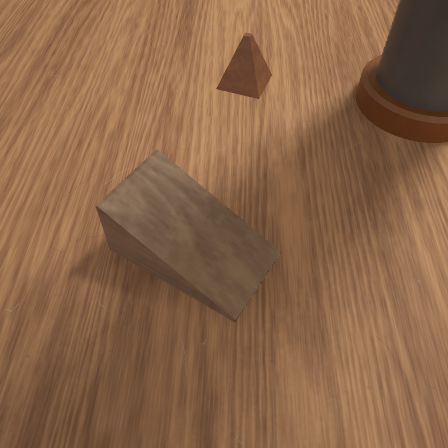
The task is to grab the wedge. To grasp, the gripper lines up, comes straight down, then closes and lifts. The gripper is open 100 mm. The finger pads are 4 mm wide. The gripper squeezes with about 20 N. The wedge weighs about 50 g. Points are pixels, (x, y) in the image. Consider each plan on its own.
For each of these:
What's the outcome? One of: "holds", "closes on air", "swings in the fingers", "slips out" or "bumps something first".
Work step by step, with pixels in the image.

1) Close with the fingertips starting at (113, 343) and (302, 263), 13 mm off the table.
Way in: clear.
Between the pads: nothing. They close 4 mm short of it.
Answer: closes on air

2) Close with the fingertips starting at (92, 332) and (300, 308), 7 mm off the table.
Way in: clear.
Between the pads: nothing. They close 3 mm short of it.
Answer: closes on air
